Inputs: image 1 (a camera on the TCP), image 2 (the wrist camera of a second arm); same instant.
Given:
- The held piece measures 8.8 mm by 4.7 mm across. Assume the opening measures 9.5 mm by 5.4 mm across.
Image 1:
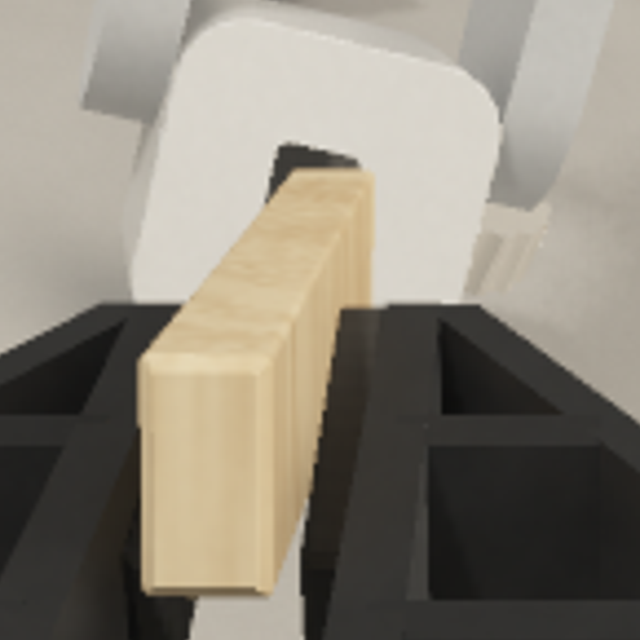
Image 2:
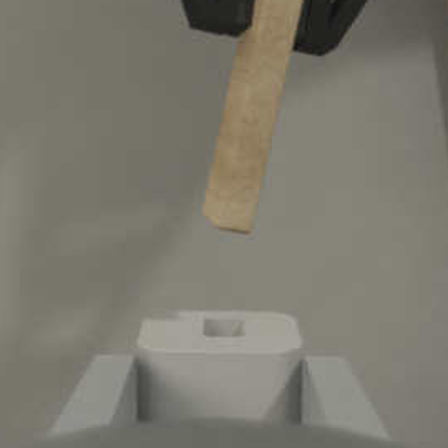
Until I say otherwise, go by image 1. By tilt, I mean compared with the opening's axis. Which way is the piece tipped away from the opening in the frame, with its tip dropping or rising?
dropping
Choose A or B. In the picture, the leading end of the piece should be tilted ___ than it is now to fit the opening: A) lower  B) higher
B
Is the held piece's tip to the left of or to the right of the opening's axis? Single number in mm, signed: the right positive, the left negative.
+0.3
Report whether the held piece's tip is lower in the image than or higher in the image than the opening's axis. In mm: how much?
higher, 1.4 mm
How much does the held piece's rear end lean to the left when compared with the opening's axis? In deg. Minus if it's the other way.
+11
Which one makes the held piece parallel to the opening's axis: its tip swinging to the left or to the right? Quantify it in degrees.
left, 11°
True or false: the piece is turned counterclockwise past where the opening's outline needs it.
True
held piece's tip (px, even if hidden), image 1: (333, 245)
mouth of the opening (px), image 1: (303, 223)
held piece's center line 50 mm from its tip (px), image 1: (220, 453)
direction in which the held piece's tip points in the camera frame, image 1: [0.00, -0.21, 0.98]
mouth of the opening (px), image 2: (224, 327)
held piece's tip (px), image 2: (225, 225)
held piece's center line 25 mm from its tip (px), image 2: (268, 28)
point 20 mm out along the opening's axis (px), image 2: (225, 175)
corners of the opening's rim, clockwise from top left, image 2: (204, 318), (244, 318), (245, 336), (203, 336)
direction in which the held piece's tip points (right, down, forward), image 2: [-0.20, 0.96, 0.21]
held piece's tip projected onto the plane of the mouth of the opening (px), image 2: (224, 330)
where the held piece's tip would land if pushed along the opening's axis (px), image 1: (308, 200)
